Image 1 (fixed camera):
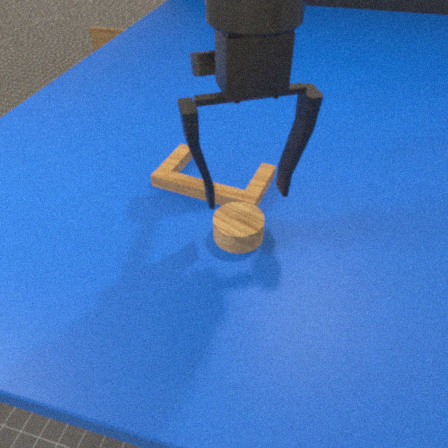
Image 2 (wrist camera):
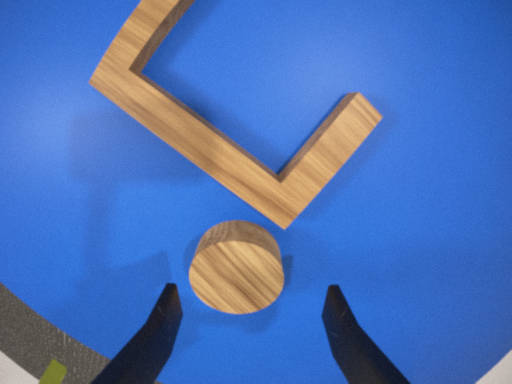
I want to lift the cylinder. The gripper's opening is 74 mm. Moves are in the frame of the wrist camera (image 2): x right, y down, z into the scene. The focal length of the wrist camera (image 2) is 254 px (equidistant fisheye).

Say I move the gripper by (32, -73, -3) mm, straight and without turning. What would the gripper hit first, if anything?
Nothing
